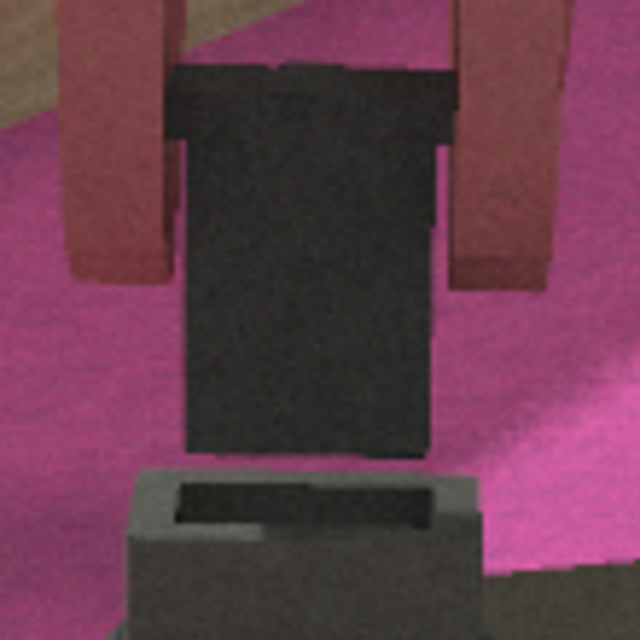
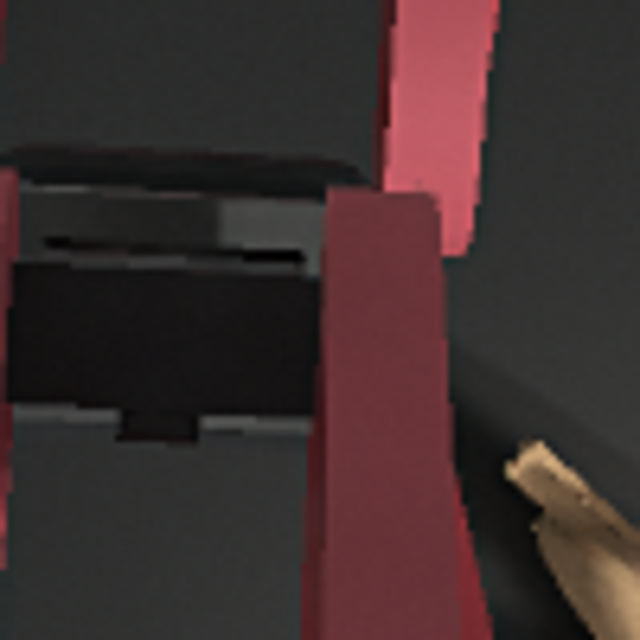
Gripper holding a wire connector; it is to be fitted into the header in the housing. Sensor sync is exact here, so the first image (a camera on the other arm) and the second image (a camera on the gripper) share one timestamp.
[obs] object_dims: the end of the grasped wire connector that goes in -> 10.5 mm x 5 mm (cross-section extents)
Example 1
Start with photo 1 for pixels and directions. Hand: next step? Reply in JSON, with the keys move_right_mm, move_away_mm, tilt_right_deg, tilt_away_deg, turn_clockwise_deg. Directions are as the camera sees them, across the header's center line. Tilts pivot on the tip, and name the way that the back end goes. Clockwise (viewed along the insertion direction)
{"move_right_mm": 0.0, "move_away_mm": 0.0, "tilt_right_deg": 0, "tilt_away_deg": 0, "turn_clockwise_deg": 0}
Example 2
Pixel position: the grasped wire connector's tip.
[307, 441]
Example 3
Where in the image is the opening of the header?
[306, 504]
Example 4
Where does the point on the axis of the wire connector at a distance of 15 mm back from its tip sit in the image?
[311, 100]
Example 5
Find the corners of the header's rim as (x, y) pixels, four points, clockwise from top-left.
[180, 481], [434, 486], [436, 528], [173, 523]
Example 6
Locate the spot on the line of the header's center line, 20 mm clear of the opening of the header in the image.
[312, 50]
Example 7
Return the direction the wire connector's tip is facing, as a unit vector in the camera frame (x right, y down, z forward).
[-0.02, 0.93, 0.36]
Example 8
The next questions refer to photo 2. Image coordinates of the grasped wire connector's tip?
[169, 315]
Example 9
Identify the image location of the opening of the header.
[170, 311]
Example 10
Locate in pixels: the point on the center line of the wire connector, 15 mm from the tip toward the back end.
[163, 339]
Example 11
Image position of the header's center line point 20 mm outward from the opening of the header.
[162, 343]
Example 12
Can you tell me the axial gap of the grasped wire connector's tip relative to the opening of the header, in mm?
2.9 mm
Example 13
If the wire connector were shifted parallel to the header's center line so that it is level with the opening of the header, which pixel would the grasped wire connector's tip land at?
[170, 311]
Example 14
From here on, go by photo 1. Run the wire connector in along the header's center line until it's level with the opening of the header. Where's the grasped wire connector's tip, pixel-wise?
[306, 504]
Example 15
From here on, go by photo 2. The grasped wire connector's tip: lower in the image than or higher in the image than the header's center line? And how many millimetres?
0.0 mm
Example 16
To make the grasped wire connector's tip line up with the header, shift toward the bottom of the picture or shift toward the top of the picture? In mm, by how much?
0.0 mm
